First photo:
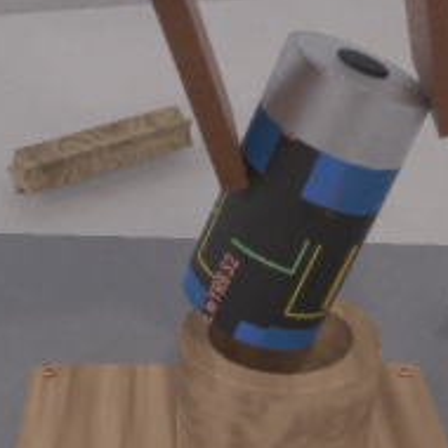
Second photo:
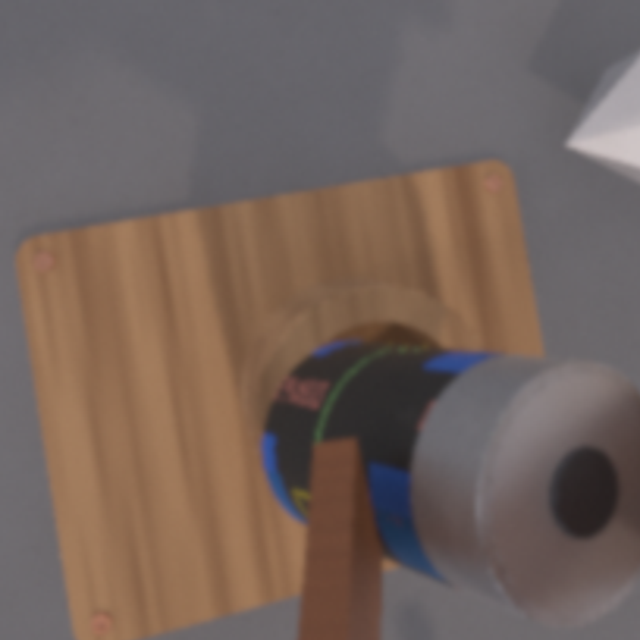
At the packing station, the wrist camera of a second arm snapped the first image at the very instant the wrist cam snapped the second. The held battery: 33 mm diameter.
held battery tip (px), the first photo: (248, 306)
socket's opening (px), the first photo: (280, 333)
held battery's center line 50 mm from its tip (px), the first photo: (340, 112)
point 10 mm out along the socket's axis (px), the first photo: (283, 296)
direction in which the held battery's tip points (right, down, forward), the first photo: [-0.33, 0.83, 0.45]
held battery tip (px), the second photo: (347, 435)
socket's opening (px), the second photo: (380, 412)
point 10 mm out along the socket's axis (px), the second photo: (391, 422)
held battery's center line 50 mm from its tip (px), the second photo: (527, 478)
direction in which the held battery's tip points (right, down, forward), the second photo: [-0.59, 0.11, 0.80]
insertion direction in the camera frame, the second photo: [-0.28, 0.07, 0.96]
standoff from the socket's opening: 0.0078 m
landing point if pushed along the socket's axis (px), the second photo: (340, 426)
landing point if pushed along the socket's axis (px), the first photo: (247, 336)
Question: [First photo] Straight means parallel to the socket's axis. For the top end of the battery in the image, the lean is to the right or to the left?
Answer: right
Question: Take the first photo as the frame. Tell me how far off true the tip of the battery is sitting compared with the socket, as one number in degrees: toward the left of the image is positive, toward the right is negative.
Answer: 20.2°
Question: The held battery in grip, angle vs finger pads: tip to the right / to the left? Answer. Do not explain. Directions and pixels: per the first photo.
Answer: left
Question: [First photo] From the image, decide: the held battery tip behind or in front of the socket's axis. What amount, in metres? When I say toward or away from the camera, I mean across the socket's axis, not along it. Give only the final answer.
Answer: in front, 0.0018 m
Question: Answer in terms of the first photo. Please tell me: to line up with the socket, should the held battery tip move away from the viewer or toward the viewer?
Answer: away
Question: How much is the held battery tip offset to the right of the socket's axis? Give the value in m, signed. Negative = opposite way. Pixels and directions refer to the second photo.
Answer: -0.0075
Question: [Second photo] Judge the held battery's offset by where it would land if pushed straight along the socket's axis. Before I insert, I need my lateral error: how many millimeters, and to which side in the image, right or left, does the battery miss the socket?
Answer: 7.5 mm, left
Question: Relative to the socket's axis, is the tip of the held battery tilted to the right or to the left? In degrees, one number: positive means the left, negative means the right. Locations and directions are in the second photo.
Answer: 20.0
